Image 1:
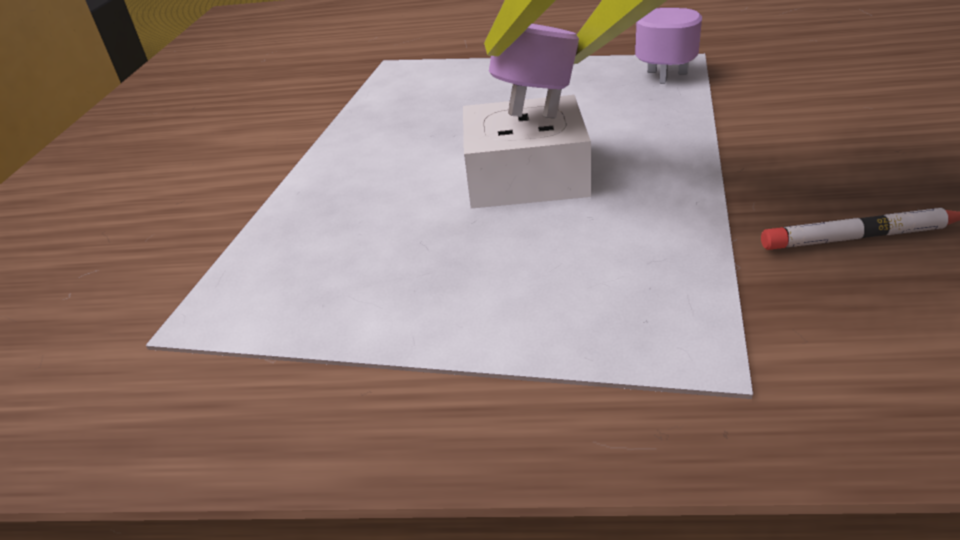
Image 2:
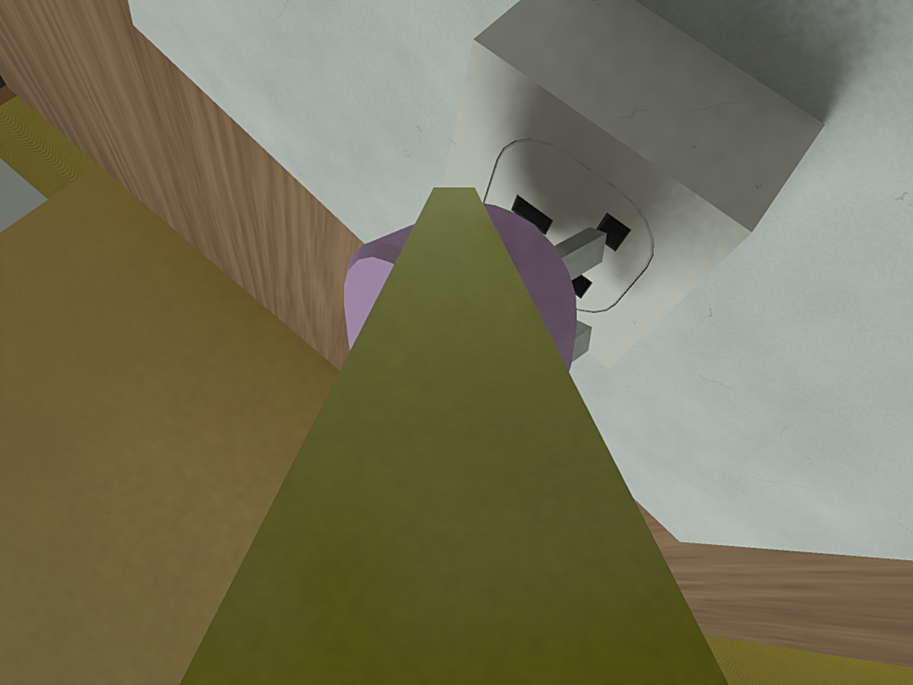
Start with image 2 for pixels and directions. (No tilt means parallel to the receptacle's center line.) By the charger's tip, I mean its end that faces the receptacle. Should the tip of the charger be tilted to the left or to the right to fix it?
The tip should be tilted to the left.
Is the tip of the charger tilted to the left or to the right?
The tip is tilted to the right.
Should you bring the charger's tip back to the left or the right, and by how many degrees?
The left, 14°
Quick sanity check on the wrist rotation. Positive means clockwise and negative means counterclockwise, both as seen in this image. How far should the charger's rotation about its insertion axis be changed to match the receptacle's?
27°
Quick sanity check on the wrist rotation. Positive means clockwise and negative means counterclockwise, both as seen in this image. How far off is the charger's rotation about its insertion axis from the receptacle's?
-27°
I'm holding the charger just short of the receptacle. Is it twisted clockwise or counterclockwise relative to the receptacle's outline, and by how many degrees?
Counterclockwise, 27 degrees.
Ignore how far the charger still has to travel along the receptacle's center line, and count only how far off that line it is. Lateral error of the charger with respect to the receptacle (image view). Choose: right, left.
Right
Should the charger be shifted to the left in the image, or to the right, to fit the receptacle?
It should be shifted to the left.
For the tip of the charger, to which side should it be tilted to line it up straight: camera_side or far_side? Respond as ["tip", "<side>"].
["tip", "camera_side"]
